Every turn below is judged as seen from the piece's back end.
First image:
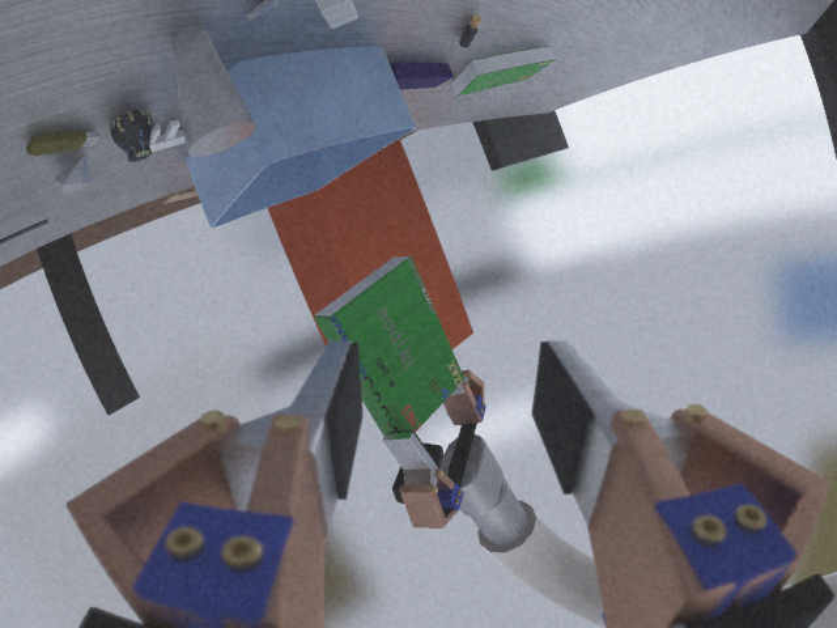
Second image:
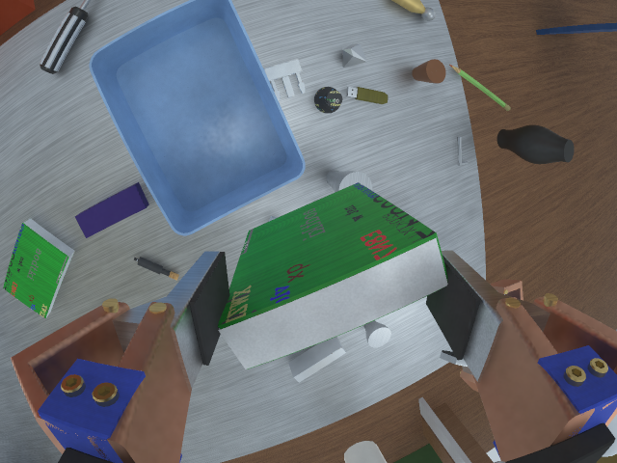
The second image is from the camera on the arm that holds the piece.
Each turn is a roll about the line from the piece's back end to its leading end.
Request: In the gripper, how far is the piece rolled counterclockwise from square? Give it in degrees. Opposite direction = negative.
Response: 23.3
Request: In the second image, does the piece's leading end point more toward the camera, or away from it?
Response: away
